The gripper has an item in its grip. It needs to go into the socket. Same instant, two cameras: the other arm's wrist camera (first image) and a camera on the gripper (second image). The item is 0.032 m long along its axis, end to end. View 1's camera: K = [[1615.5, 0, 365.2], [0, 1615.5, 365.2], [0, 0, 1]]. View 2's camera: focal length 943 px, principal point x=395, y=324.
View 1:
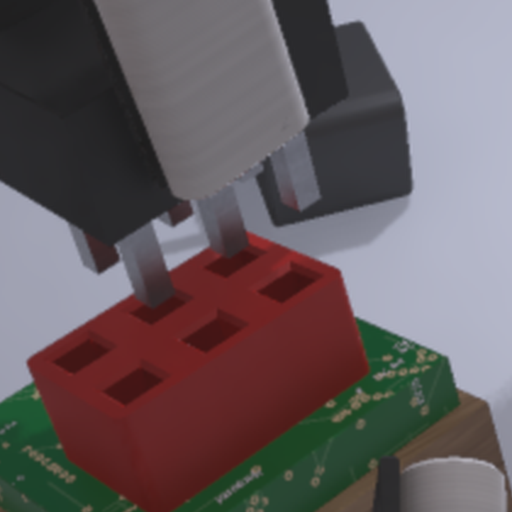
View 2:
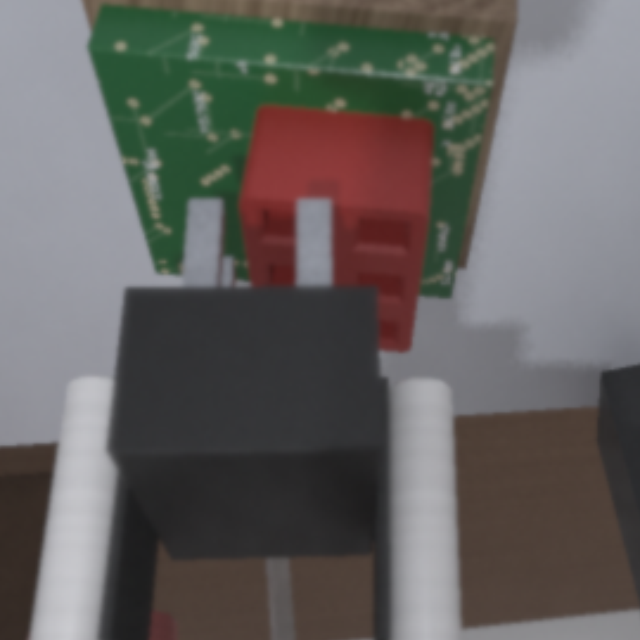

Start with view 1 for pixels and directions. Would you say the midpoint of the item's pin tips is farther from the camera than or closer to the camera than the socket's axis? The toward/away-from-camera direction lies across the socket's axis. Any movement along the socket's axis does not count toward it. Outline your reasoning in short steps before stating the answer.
View 1: leading end at x=202, y=231, socket at x=183, y=317
View 2: leading end at x=268, y=265, socket at x=334, y=284
Let g be the gap along the axis, d the offset away from view 1's camera, and s the offset to the right in view 1
s ≈ 5.8 mm
In view 1 it looks 9.5 mm out along the axis: 0.87 g + 0.49 d - 0.01 s = 9.5
In view 2 it looks -8.4 mm across the axis (right is positive): -0.93 d + 0.37 s = -8.4
Solving: g = 4.6 mm, d = 11.3 mm
Answer: farther
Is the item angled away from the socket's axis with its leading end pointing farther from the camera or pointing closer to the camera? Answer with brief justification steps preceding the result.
If it were straight, the item would be seen about 63° from end-on
It's seen about 57° from end-on
Its rear end leans 63 - 57 = 6° closer to the camera, so its leading end points farther from the camera
Answer: farther
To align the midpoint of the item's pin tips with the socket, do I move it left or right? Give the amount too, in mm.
left, 5.8 mm
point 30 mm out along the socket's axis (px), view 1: x=104, y=100
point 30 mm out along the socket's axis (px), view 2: x=309, y=494
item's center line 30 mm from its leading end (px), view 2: x=261, y=498
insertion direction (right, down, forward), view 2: [0.07, -0.86, 0.51]
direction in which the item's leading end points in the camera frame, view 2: [-0.04, -0.88, 0.48]
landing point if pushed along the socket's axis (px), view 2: x=273, y=235
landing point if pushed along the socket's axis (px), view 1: x=212, y=261
